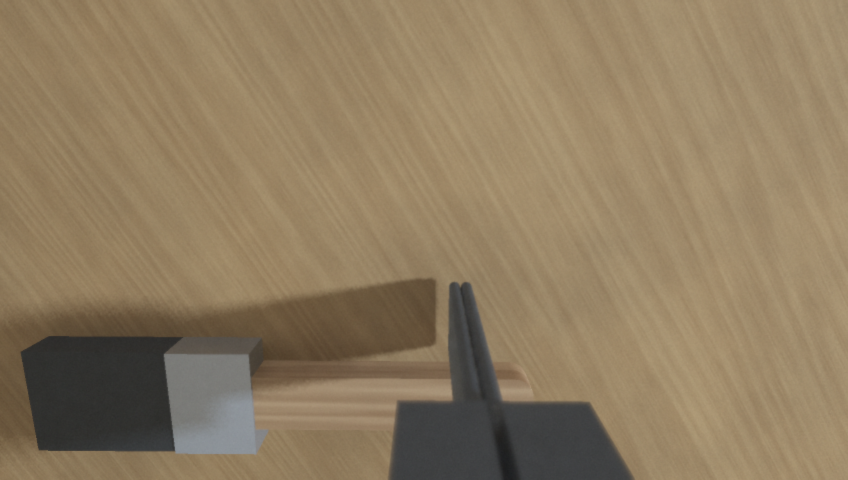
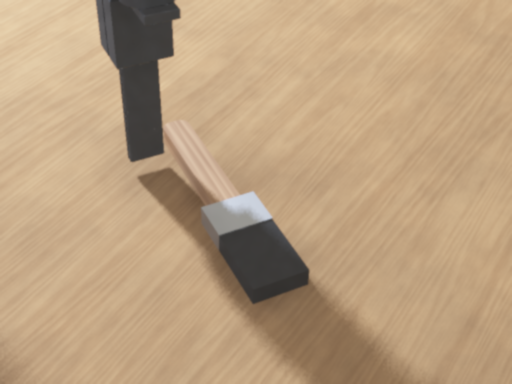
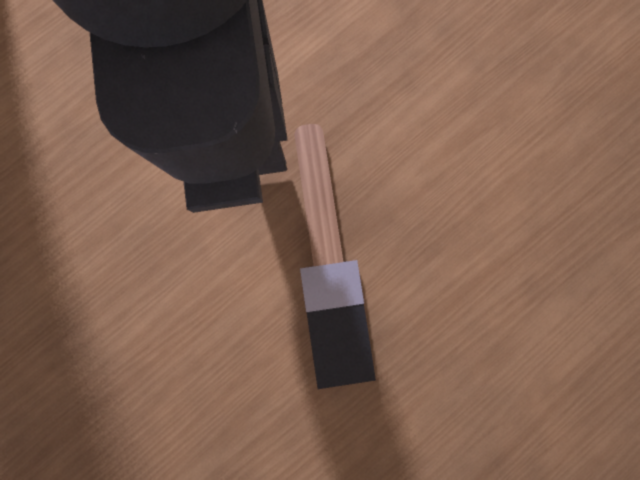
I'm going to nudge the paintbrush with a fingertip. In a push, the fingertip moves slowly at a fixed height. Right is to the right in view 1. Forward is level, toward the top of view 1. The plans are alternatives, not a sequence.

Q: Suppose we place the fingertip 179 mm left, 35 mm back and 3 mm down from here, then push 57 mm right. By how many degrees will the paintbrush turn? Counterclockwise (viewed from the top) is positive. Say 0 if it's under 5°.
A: 0

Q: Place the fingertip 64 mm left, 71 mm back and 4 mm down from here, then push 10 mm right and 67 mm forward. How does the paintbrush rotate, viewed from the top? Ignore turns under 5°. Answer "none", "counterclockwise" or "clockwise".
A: counterclockwise

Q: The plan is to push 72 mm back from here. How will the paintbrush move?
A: It slides, and turns clockwise by about 35° (seen from above).

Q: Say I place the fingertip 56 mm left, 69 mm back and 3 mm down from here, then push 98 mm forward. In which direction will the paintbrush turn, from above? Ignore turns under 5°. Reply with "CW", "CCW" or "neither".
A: CCW

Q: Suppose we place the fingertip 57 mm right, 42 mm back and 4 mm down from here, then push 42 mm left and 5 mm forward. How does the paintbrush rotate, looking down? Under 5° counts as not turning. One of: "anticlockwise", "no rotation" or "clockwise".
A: no rotation

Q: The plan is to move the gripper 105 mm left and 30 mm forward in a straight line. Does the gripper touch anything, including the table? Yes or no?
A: No
